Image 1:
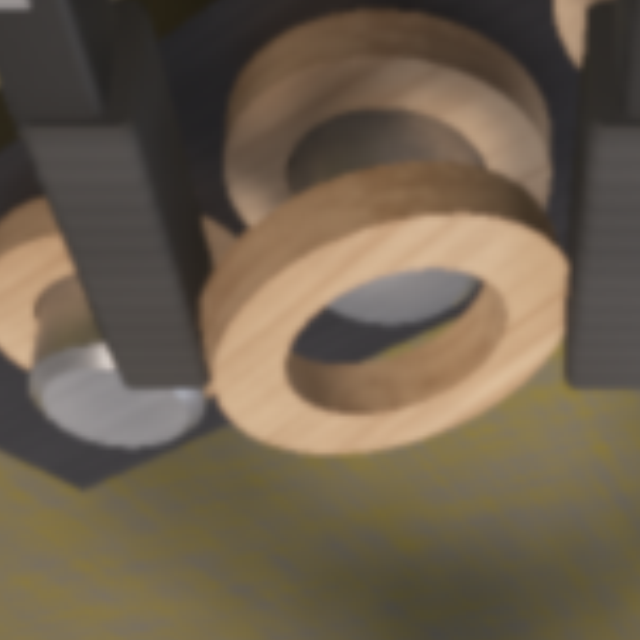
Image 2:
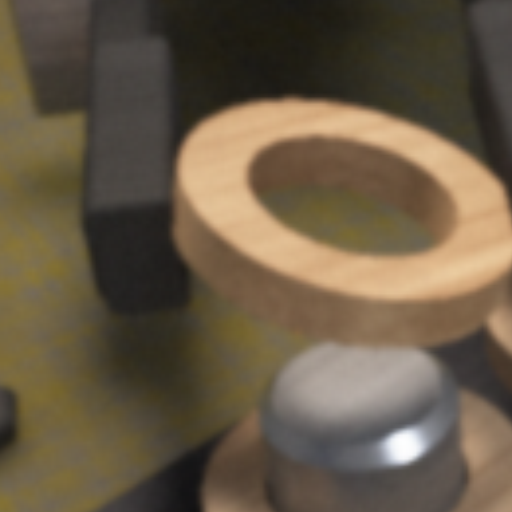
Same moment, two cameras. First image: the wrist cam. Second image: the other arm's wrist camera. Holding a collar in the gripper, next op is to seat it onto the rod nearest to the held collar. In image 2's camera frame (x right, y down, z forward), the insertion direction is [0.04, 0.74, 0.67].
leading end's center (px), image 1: [379, 293]
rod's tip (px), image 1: [385, 273]
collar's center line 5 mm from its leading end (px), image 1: [391, 330]
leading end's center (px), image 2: [341, 244]
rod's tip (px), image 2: [357, 389]
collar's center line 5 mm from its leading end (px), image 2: [350, 209]
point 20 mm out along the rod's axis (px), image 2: [341, 248]
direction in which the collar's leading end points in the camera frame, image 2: [-0.26, 0.74, 0.62]
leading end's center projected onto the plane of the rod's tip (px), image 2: [350, 326]
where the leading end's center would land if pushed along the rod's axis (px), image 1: [381, 204]
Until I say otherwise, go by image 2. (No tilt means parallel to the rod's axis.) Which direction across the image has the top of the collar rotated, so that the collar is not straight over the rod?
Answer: Right
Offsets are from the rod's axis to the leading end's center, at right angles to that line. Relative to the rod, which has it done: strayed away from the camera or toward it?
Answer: away
